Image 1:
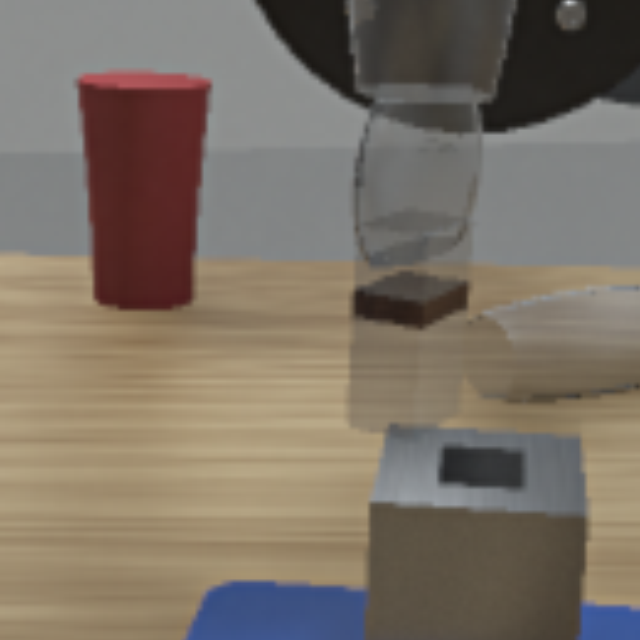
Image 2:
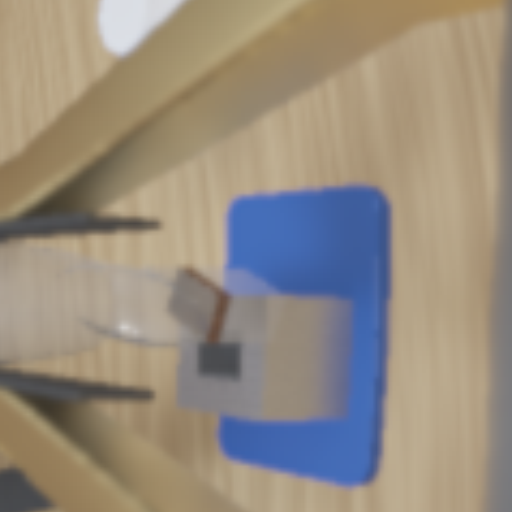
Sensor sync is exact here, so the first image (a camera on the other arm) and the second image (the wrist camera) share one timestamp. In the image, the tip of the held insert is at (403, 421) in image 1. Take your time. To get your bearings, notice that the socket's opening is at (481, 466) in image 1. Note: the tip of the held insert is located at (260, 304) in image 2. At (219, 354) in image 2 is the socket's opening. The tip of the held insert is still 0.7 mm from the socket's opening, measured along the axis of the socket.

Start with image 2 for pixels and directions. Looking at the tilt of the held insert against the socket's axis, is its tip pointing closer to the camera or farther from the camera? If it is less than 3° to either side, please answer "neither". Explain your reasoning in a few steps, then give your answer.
If it were straight, the held insert would be seen about 48° from end-on
It's seen about 48° from end-on
Its tail end leans 48 - 48 = 0°
=> neither
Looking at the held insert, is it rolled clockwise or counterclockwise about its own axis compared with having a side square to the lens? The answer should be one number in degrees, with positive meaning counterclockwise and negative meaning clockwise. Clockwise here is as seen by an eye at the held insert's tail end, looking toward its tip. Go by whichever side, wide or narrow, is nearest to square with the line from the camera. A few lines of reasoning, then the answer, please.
Across its tip, its midline runs from (254, 325) to (266, 283)
Square to the camera, that would run from (259, 327) to (260, 281)
So it's rolled about 23° clockwise
=> -23
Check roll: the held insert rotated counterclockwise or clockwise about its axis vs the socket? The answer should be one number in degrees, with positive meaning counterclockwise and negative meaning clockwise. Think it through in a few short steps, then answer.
Across its tip, its midline runs from (254, 325) to (266, 283)
Matched to the socket, that would run from (259, 327) to (260, 281)
So it's rolled about 22° clockwise
=> -22
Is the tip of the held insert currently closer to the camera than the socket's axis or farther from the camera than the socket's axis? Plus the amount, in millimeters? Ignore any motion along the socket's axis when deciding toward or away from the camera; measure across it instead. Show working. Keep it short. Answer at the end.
Image 2: tip at (260, 304), socket at (219, 354)
Image 1: tip at (403, 421), socket at (481, 466)
Let g be the gap along the axis, d the offset away from image 2's camera, and s the offset downward in image 2
s ≈ -8.2 mm
In image 2 it looks -6.8 mm out along the axis: 0.76 g + 0.64 d + 0.02 s = -6.8
In image 1 it looks 4.3 mm out along the axis: 0.94 g - 0.33 d + 0.01 s = 4.3
Solving: g = 0.7 mm, d = -11.2 mm
=> closer, 11.2 mm
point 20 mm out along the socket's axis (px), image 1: (493, 269)
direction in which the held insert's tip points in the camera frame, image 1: [-0.06, 0.96, 0.28]
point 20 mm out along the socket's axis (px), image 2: (126, 353)
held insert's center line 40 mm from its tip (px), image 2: (53, 302)
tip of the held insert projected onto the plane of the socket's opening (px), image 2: (263, 304)
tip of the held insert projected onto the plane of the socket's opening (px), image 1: (403, 427)
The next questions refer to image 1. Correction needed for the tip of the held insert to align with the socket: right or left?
right
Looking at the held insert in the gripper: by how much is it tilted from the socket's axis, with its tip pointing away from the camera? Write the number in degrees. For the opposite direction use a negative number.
0
